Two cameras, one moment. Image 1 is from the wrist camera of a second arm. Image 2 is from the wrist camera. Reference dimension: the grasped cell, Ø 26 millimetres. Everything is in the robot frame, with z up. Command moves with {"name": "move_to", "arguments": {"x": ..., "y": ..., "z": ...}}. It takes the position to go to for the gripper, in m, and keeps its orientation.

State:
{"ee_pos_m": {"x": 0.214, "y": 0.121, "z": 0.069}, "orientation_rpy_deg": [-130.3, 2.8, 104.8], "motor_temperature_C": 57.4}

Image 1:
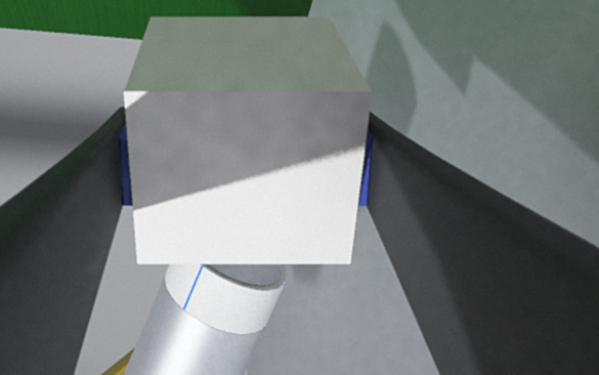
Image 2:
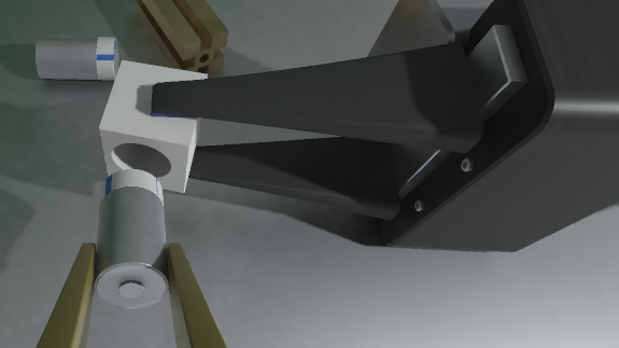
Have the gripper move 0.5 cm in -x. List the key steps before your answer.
Now at {"x": 0.214, "y": 0.121, "z": 0.069}
Move by {"x": -0.005, "y": 0.000, "z": 0.000}
x: 0.214 - 0.005 = 0.209
y: 0.121 + 0.000 = 0.121
z: 0.069 + 0.000 = 0.069
Final answer: {"name": "move_to", "arguments": {"x": 0.209, "y": 0.121, "z": 0.069}}
